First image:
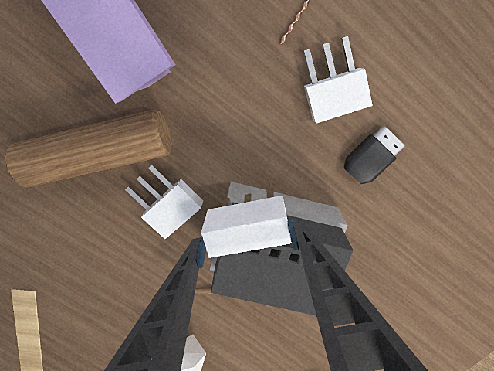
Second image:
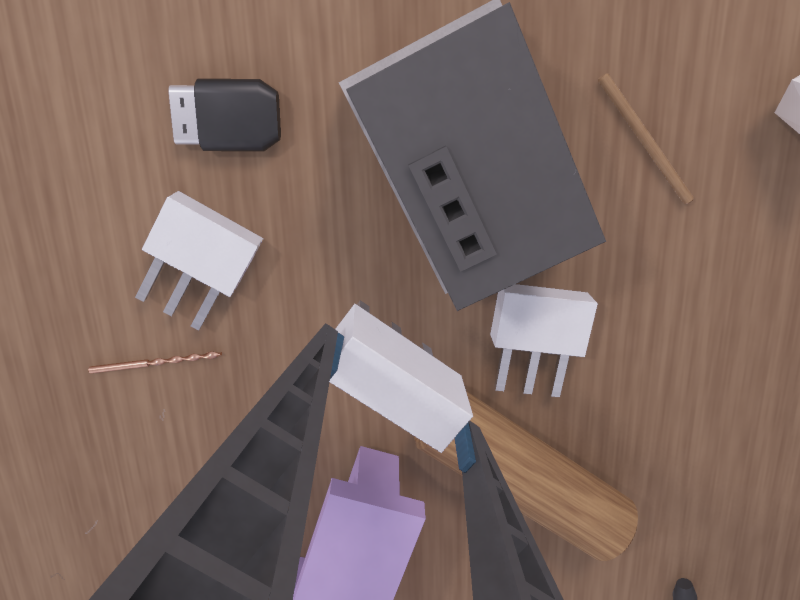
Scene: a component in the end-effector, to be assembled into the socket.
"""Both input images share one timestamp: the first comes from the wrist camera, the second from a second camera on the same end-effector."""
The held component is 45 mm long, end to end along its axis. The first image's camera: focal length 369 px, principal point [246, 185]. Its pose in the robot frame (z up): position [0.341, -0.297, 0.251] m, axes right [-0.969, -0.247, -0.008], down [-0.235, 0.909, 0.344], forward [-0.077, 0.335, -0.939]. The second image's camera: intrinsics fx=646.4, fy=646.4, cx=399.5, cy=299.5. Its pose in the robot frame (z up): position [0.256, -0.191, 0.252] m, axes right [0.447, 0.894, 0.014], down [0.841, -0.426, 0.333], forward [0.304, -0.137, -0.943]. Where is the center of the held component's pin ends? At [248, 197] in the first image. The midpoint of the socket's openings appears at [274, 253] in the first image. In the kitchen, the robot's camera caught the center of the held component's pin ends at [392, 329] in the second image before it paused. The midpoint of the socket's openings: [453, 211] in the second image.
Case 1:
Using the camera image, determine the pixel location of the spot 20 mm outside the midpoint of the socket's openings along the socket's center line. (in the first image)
[276, 273]
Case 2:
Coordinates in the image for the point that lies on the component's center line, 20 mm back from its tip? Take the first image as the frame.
[247, 213]
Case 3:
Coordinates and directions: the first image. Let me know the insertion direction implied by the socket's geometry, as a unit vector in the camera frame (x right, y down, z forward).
[0.01, -0.34, 0.94]
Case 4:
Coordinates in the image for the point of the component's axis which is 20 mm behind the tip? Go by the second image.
[395, 355]
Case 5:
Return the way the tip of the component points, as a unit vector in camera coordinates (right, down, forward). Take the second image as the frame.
[-0.04, -0.33, 0.94]
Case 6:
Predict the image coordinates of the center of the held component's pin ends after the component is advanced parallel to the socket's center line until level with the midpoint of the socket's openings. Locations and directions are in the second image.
[392, 323]
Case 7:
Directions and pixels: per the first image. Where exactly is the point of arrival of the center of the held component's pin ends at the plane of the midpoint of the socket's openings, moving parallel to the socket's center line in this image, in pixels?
[248, 194]
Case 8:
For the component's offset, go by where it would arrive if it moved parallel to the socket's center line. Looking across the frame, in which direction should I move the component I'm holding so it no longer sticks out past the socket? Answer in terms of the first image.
To the right.
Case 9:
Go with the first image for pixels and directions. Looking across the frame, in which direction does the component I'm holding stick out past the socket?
To the left.
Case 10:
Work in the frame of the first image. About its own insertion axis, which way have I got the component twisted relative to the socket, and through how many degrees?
Counterclockwise, through 27 degrees.
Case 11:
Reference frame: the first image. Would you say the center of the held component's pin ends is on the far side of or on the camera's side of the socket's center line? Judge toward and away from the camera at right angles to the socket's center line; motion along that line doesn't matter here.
camera's side
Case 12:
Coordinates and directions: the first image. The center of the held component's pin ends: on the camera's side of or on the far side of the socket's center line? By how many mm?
38.6 mm to the camera's side
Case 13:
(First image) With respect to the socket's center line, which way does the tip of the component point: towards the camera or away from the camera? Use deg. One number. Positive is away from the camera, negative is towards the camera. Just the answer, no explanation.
-1
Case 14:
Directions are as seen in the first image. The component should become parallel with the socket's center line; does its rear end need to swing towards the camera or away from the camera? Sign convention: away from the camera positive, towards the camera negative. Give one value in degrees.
-1
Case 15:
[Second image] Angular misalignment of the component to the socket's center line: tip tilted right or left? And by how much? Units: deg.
2 degrees left
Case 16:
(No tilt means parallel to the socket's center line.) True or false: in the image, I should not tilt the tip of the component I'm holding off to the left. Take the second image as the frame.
True
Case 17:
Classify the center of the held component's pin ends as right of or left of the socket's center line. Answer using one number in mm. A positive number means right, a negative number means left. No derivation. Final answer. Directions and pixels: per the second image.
-24.0
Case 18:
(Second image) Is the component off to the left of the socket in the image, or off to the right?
It's off to the left.
